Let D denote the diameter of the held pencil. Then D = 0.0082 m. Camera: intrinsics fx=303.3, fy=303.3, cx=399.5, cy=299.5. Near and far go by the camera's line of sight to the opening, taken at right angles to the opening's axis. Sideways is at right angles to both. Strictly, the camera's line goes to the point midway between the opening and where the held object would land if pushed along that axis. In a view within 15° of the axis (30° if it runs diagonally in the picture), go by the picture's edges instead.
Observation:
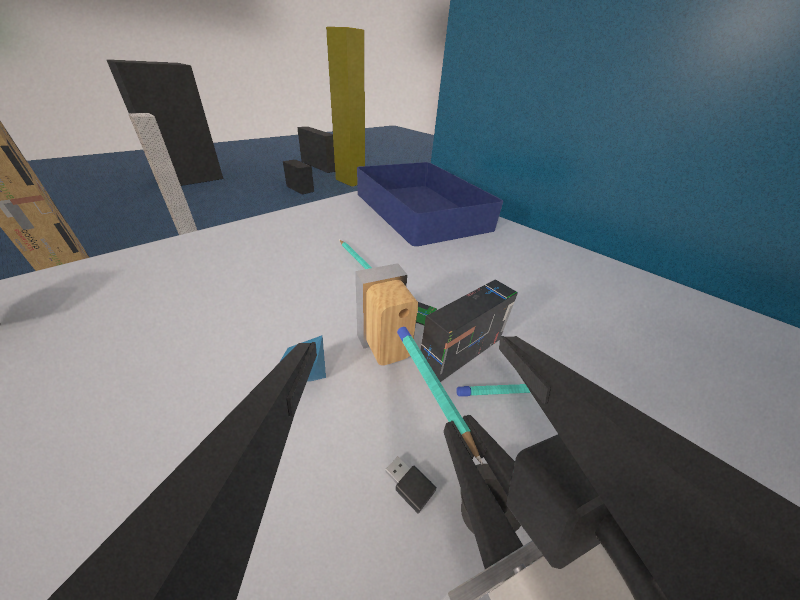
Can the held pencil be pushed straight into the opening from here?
No. Shift the held pencil 0.89 cm to the right and 0.46 cm nearer to the camera. Then push it straight in.
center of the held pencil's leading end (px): (401, 329)
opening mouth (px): (404, 313)
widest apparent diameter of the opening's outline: 12 px
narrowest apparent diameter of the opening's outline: 8 px
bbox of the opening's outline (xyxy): [398, 308, 409, 317]
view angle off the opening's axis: 48°
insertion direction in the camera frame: [-0.42, -0.59, 0.70]
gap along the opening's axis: 0.87 cm
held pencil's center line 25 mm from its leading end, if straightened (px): (416, 352)
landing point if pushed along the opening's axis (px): (396, 322)
